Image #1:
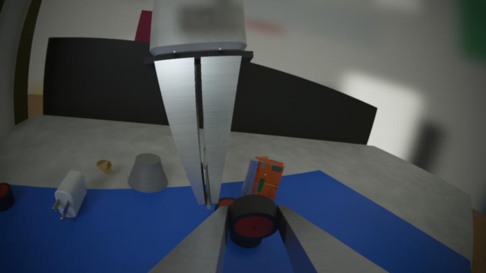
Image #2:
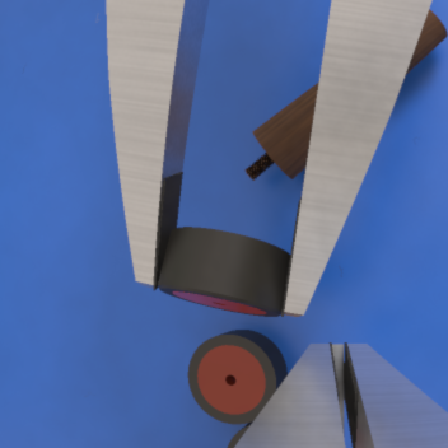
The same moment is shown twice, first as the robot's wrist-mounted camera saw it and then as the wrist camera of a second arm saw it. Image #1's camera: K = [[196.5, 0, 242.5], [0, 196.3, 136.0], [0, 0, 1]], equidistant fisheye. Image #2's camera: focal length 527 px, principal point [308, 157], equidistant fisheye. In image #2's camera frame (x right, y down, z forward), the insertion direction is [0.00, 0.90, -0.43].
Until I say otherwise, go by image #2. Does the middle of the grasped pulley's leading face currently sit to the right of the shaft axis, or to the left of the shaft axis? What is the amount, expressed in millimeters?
left, 34.3 mm
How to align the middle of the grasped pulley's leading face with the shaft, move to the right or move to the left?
right
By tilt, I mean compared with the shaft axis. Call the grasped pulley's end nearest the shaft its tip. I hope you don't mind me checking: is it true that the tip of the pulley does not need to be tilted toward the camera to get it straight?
No
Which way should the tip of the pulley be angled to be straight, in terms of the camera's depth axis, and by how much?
Toward the camera, 3°
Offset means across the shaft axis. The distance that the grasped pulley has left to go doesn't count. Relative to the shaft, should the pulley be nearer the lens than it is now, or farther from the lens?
Farther
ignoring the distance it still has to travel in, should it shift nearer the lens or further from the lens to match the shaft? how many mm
further from the lens, 4.4 mm
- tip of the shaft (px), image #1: [208, 207]
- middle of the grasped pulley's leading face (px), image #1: [252, 209]
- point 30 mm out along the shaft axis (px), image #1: [211, 239]
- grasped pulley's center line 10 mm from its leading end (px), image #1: [253, 219]
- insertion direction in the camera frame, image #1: [-0.17, -0.52, 0.83]
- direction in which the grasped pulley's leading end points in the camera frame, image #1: [0.00, -0.50, 0.87]
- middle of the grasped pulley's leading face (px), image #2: [219, 303]
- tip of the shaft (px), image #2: [337, 344]
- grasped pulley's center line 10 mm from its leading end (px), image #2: [226, 270]
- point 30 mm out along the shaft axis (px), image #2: [336, 246]
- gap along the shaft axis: 10.7 mm
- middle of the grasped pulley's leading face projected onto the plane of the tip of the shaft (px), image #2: [217, 340]
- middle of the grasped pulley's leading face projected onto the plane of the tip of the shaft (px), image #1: [250, 199]
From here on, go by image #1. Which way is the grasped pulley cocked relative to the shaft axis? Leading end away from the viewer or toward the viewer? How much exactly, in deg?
away, 3°
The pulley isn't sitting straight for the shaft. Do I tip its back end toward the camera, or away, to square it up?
Away
